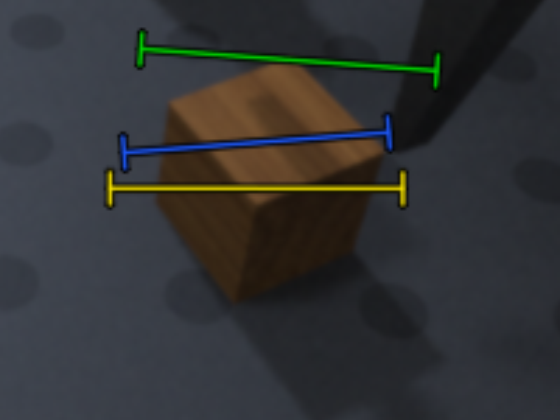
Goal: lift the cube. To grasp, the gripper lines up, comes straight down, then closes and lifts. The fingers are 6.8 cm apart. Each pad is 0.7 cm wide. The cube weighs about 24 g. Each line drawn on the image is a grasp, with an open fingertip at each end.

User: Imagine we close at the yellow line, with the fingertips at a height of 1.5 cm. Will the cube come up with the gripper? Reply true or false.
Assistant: true
